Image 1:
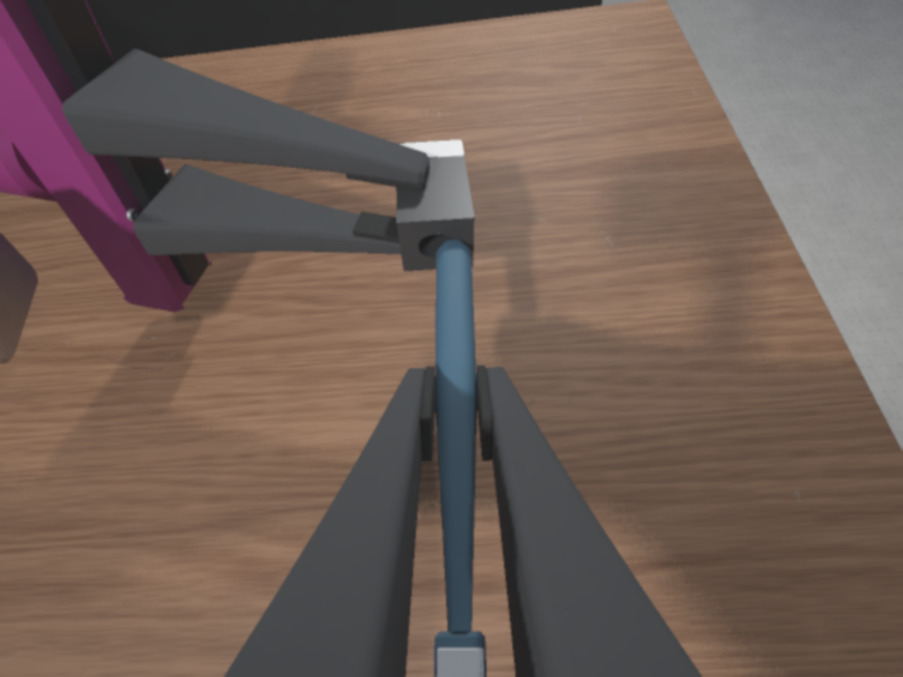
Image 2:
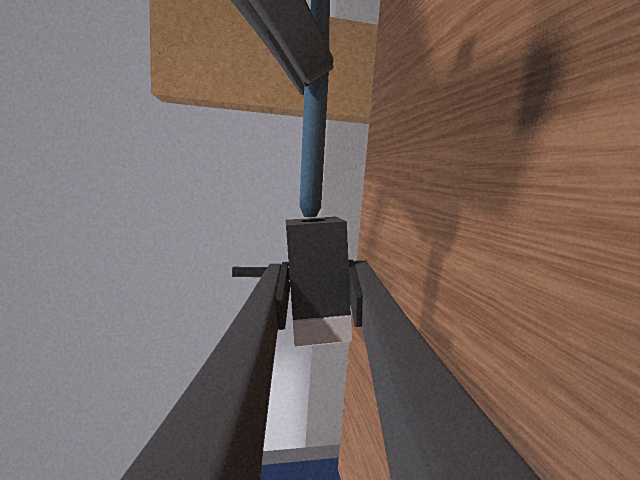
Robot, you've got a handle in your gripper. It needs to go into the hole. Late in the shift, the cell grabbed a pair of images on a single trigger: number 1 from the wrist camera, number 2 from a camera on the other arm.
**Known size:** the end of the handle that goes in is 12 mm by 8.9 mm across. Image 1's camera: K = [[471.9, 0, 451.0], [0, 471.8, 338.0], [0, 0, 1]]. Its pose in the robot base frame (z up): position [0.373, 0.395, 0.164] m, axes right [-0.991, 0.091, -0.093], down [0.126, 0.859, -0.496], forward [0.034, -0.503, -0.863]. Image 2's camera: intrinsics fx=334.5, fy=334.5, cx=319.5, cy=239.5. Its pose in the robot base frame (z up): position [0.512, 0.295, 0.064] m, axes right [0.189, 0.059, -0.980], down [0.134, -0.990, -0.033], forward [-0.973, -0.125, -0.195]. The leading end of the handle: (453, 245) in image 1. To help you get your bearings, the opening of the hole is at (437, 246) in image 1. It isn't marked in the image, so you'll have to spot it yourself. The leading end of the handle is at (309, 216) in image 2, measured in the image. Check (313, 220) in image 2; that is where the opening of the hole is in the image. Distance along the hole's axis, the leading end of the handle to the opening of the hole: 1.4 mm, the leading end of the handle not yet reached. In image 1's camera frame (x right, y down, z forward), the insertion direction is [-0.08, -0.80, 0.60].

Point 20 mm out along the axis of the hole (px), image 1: (441, 288)
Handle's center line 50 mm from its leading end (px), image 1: (455, 376)
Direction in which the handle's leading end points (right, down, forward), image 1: [-0.01, -0.86, 0.52]
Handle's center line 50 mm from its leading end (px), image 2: (316, 88)
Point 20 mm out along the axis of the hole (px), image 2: (310, 169)
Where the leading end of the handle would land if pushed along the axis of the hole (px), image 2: (309, 219)
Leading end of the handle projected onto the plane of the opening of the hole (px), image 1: (453, 242)
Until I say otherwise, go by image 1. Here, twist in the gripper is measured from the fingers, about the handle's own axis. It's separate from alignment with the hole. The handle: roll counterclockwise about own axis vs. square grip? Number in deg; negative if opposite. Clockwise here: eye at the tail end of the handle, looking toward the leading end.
0.0
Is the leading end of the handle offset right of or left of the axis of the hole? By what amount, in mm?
Right, 6 mm
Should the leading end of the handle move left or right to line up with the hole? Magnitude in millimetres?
Left, 6 mm
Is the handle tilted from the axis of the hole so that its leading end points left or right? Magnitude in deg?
Right, 4.4°
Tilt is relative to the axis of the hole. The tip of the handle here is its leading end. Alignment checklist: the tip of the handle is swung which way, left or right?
right
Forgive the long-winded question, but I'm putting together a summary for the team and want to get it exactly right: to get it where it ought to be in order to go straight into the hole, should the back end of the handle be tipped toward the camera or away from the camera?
Toward
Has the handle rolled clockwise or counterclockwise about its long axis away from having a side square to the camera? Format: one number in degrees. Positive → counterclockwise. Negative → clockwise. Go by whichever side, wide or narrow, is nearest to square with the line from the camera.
0.0
